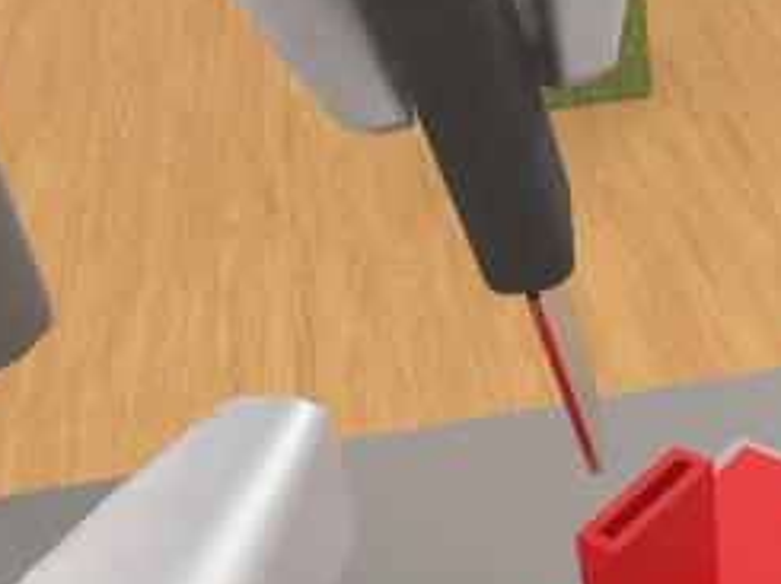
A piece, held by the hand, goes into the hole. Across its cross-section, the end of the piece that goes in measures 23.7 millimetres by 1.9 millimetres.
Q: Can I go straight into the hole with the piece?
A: No. Swing the piece's upper end 7° right and 18° away from the camera, pivoting on its leading end. Twist it 39° clockwise, as seen from its upper end. Move the piece 7 mm right and 5 mm toward the camera. Then guide it straight in.

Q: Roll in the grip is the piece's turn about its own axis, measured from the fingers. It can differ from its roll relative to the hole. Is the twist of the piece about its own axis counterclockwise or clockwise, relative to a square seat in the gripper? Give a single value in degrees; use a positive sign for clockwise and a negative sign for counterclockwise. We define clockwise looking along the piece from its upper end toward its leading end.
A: 20

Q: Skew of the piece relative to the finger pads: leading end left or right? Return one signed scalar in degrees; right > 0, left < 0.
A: 10

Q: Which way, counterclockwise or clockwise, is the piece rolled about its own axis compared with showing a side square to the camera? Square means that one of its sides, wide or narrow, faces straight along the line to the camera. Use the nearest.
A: clockwise

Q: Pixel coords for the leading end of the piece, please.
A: (600, 442)

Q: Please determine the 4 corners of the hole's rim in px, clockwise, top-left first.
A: (595, 532), (678, 457), (694, 464), (612, 540)

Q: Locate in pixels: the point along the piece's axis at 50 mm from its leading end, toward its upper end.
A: (538, 262)

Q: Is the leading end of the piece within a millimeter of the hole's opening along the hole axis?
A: no

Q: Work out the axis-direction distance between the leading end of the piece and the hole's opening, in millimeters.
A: 10 mm

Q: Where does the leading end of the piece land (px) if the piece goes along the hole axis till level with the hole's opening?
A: (605, 483)
